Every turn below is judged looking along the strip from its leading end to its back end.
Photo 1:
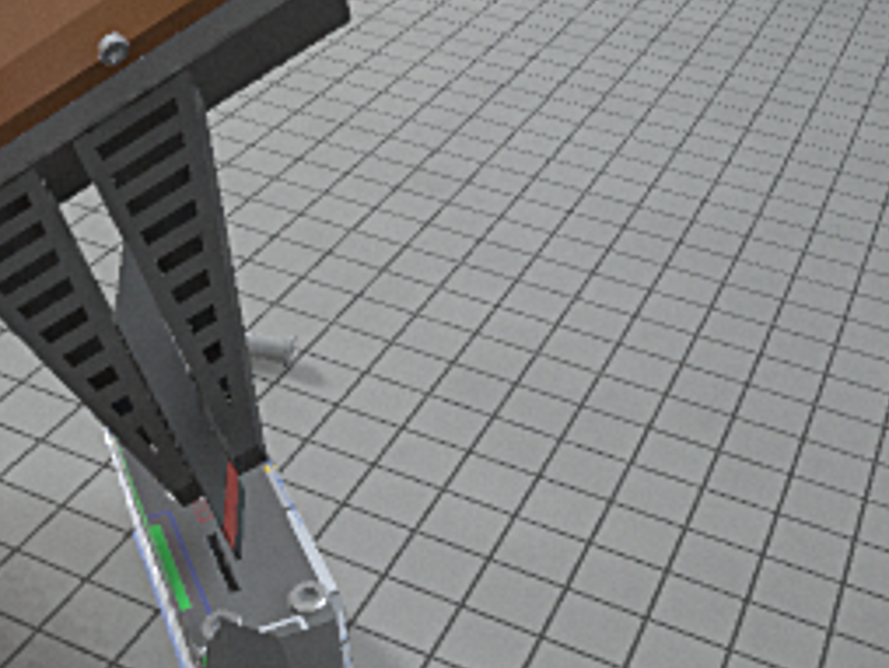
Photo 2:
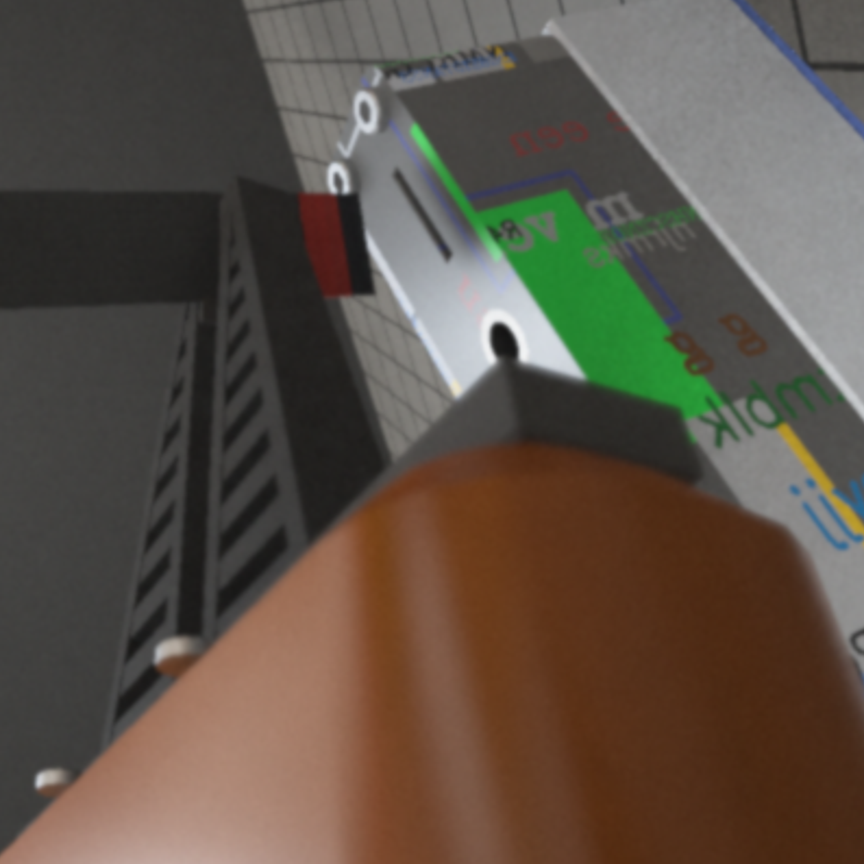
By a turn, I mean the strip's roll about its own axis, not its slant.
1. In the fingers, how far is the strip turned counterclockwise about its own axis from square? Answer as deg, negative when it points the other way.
23
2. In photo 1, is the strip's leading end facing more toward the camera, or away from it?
Away
